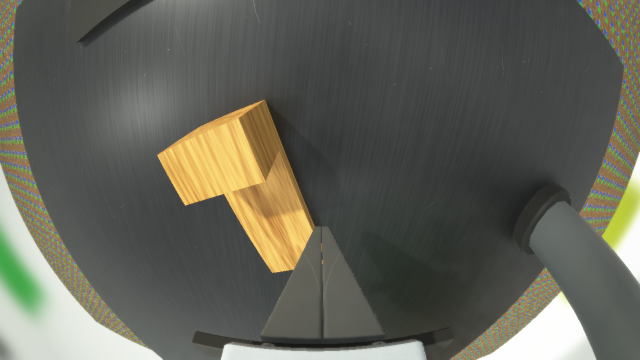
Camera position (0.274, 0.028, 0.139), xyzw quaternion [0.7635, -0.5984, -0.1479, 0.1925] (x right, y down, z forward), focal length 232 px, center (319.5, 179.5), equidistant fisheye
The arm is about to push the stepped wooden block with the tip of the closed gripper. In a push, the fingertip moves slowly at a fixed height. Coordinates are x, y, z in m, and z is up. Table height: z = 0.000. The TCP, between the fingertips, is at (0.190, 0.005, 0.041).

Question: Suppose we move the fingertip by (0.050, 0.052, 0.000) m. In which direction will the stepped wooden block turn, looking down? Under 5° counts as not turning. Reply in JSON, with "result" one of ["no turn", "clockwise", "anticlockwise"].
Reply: {"result": "anticlockwise"}
